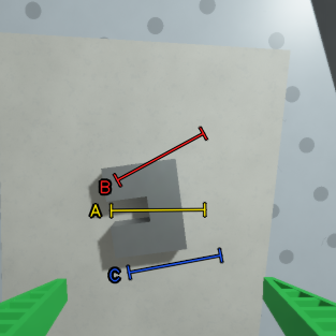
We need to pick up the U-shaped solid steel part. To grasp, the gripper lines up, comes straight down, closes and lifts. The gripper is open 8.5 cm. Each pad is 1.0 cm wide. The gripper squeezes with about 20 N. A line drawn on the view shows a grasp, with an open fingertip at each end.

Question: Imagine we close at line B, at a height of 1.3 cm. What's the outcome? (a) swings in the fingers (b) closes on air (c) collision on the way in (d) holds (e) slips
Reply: c
